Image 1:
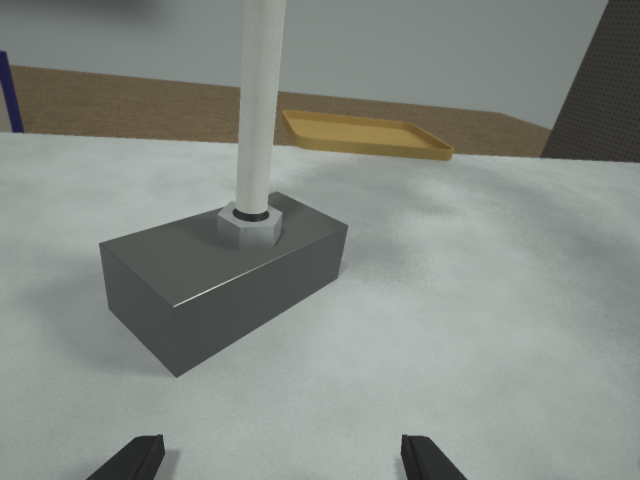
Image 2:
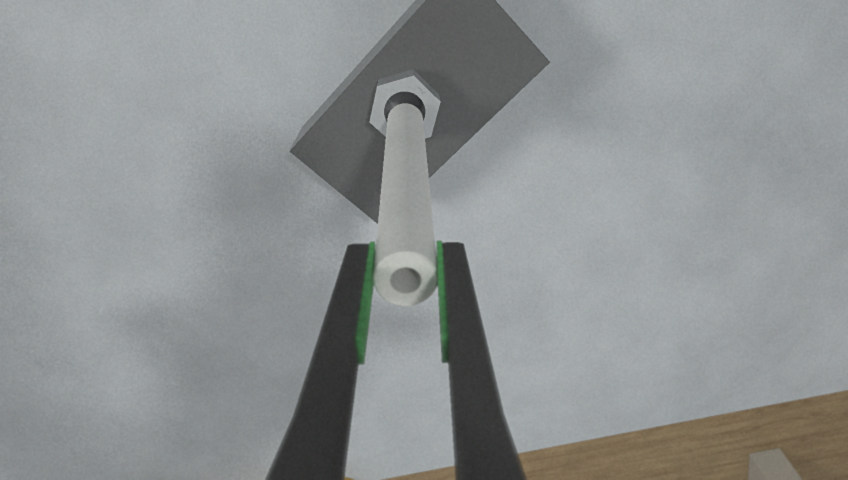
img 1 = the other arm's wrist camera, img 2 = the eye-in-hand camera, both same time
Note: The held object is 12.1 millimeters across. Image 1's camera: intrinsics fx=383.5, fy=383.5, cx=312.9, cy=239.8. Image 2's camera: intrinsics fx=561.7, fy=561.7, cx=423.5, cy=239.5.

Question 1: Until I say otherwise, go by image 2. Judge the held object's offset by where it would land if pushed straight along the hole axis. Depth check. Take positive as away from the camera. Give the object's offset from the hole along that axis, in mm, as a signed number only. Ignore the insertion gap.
+3
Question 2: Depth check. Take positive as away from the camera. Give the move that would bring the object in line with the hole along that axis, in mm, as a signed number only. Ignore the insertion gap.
-3
